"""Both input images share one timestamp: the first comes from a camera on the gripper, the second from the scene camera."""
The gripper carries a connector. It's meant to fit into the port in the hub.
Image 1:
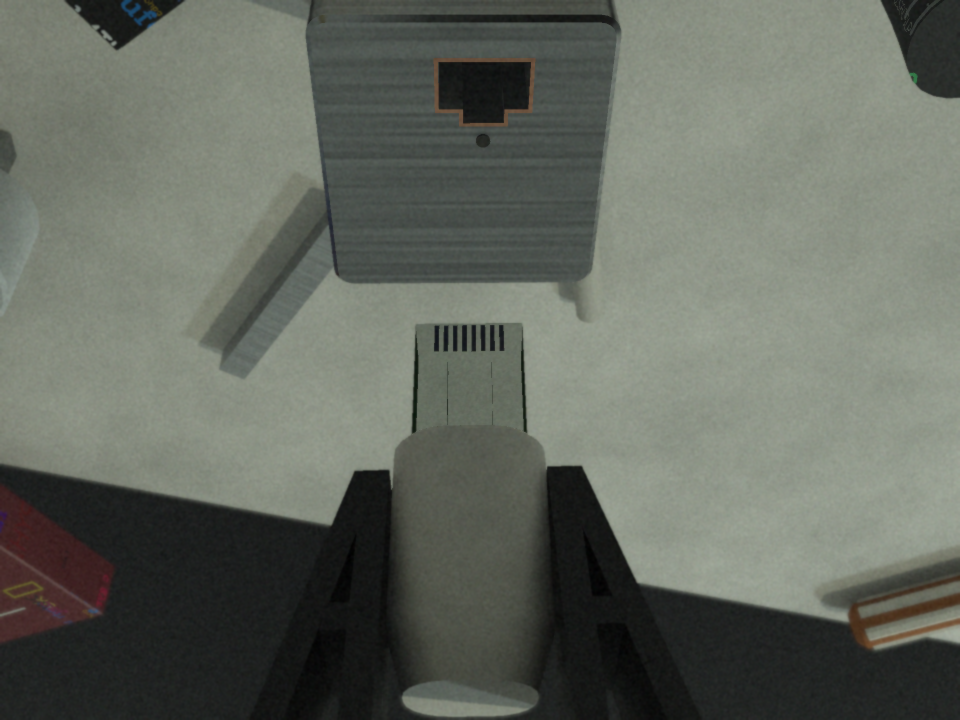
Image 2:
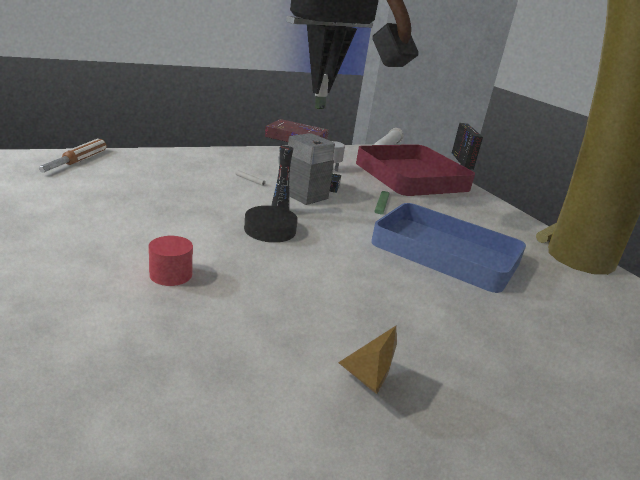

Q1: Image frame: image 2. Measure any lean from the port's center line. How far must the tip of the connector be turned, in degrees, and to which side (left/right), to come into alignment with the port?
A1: 4 degrees, left
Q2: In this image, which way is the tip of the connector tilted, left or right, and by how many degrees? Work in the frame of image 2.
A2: Right, 4 degrees
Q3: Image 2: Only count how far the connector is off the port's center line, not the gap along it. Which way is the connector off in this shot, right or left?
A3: It's off to the left.
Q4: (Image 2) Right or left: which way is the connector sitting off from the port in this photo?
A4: left
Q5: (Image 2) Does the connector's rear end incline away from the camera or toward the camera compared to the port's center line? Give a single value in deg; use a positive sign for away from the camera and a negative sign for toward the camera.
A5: 4
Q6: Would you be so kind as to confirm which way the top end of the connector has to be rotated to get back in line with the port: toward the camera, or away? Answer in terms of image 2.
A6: Toward
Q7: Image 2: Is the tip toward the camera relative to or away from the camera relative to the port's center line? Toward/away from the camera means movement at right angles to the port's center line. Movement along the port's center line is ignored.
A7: away
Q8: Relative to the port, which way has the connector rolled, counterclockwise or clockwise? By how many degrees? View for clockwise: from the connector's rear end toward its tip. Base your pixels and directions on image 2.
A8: counterclockwise, 1°
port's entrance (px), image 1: [484, 85]
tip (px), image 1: [469, 340]
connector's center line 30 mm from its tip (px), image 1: [470, 592]
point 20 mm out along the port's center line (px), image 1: [488, 176]
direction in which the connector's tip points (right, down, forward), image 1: [-0.01, -0.80, 0.60]
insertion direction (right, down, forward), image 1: [-0.02, -0.73, 0.68]
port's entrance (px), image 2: [318, 143]
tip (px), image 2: [320, 108]
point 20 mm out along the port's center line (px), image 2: [320, 127]
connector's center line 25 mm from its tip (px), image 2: [321, 87]
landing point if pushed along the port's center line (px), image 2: [315, 141]
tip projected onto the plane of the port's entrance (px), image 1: [464, 126]
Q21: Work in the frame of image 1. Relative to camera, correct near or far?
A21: Near
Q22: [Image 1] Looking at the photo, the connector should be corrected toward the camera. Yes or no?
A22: Yes
